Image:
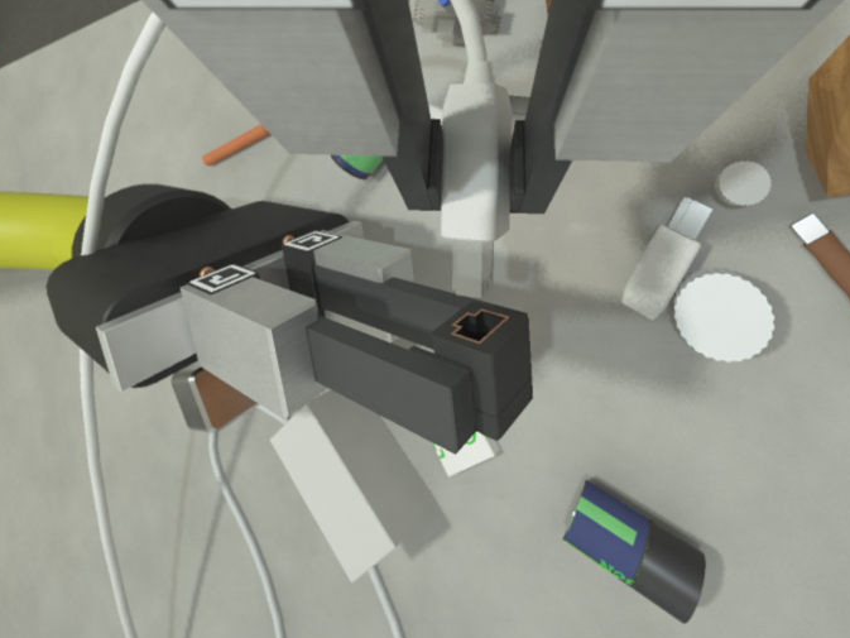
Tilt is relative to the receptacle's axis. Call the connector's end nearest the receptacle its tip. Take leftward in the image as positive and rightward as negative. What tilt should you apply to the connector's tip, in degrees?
-6°
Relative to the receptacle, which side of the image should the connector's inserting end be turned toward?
Right
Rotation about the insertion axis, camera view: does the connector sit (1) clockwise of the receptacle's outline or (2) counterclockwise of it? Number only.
2
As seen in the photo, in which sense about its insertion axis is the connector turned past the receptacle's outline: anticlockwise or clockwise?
anticlockwise
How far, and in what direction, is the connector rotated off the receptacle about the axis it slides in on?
17 degrees counterclockwise
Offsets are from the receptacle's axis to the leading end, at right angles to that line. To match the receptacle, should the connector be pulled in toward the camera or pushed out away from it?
Pulled in
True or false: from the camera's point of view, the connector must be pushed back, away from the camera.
False
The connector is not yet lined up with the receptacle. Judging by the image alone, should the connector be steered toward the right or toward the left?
Toward the right
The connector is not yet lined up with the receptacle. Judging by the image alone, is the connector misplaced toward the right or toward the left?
Toward the left
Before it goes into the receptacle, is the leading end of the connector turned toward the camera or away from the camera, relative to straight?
toward
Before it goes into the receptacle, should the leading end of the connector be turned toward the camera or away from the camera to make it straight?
away
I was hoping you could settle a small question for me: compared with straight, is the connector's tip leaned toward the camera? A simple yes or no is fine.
Yes
